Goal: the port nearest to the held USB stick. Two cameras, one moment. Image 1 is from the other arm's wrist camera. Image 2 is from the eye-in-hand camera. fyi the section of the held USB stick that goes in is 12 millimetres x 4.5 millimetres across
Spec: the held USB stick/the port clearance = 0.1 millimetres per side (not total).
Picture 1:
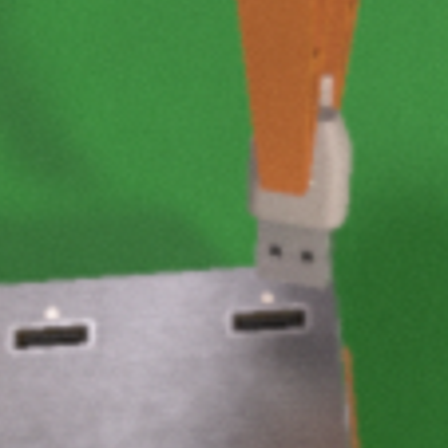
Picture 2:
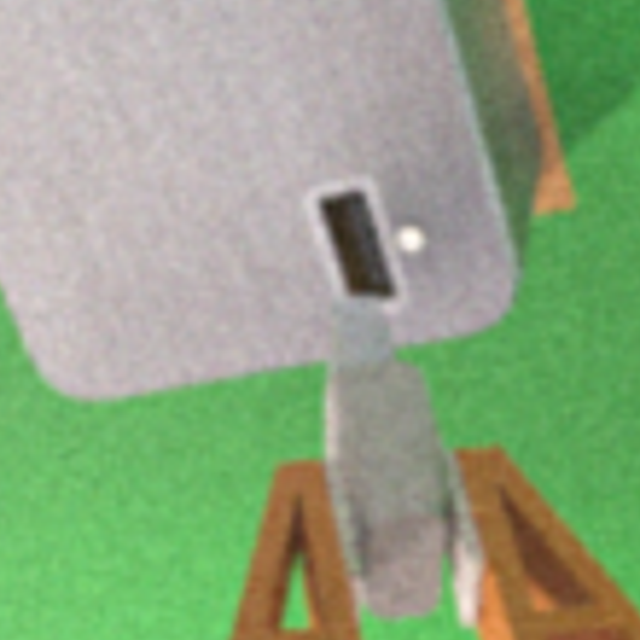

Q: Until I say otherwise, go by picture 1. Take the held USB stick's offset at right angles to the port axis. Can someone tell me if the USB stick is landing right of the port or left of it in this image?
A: It's landing right of it.
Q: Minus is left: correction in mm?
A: -5 mm
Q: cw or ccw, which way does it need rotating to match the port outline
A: ccw
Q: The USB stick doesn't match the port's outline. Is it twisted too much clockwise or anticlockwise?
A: clockwise
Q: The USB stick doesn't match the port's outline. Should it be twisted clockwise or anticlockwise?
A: anticlockwise
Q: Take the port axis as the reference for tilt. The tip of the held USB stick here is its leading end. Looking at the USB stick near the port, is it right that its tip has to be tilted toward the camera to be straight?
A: No
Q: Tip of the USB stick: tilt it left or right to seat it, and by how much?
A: Right by 7°
